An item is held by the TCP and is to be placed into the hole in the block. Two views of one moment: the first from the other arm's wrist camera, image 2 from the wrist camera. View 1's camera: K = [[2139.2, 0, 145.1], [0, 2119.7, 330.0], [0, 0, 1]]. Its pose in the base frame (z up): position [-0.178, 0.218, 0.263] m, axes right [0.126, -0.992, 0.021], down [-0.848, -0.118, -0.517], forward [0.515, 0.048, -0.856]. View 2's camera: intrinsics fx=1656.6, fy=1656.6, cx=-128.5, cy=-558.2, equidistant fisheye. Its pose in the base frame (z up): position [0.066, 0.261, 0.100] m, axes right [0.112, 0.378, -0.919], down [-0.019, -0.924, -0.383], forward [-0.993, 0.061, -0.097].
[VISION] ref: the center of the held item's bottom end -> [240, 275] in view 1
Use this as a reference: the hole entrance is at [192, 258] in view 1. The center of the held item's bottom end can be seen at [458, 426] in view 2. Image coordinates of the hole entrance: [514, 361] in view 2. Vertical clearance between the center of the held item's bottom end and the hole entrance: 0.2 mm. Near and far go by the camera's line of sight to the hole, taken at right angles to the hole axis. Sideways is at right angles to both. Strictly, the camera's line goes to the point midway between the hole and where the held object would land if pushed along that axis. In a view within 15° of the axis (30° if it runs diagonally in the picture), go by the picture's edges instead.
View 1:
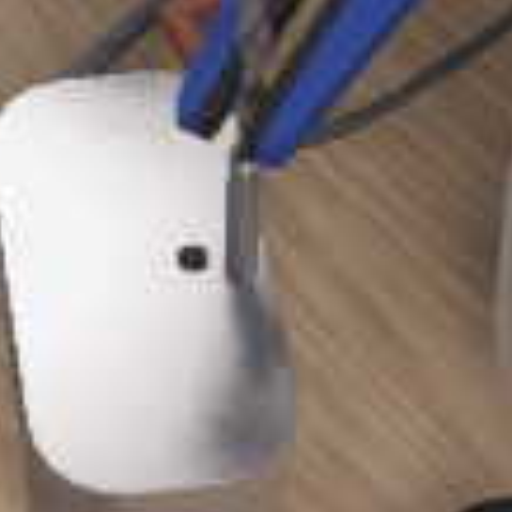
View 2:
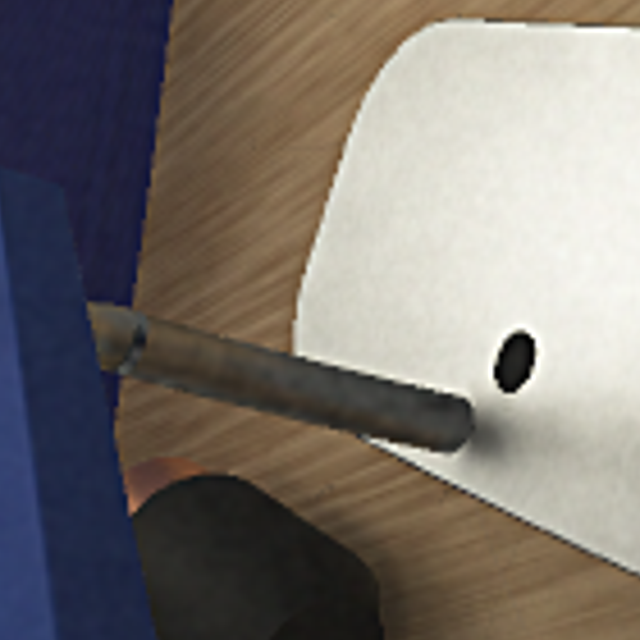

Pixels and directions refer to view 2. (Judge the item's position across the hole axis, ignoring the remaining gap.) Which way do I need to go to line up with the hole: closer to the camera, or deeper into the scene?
Closer to the camera.

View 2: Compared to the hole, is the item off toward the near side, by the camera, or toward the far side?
Toward the far side, 4.3 mm.

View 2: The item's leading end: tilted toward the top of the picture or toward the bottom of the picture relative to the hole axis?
down
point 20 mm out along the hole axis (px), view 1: [198, 171]
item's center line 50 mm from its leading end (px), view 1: [250, 34]
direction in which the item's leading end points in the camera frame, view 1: [0.01, 0.52, 0.86]
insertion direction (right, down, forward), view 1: [-0.02, 0.52, 0.86]
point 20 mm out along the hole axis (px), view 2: [270, 309]
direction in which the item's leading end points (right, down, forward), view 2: [0.91, 0.41, 0.09]
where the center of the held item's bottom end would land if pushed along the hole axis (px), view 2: [460, 426]
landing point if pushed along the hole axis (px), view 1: [240, 276]

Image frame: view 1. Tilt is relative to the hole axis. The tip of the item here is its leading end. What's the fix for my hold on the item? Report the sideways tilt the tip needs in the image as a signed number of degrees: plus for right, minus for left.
-2°

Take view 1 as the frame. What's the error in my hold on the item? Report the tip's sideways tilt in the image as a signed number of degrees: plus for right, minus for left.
2°
